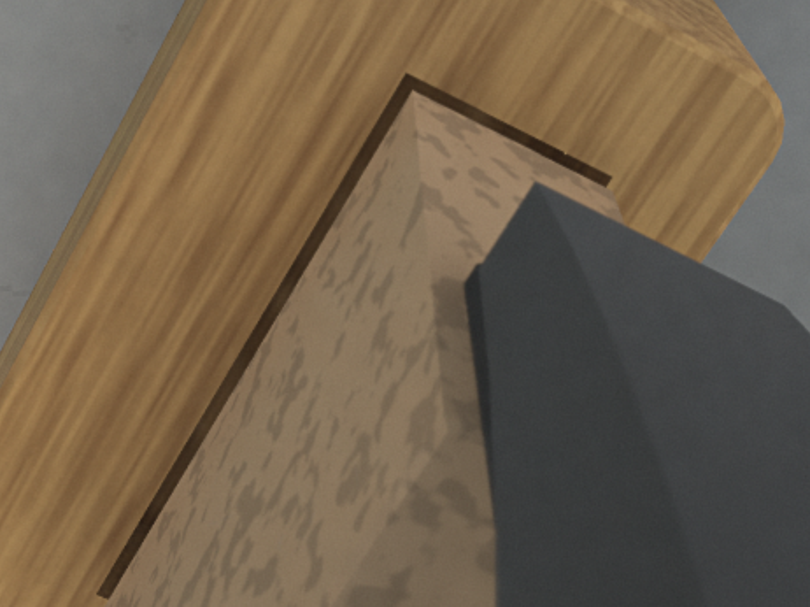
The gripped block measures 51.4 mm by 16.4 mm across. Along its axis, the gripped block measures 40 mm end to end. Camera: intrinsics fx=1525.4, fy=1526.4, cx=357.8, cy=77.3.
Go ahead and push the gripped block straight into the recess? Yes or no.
Yes. It's lined up and straight, so guide it straight in.

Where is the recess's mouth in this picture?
(339, 398)

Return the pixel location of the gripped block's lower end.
(342, 409)

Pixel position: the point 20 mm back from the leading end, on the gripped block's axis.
(340, 587)

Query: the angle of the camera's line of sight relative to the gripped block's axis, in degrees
34°

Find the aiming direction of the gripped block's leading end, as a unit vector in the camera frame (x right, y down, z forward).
[0.00, -0.37, 0.93]

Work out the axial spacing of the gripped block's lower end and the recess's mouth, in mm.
1.2 mm

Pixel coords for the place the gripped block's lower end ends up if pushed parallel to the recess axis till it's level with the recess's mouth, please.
(342, 400)
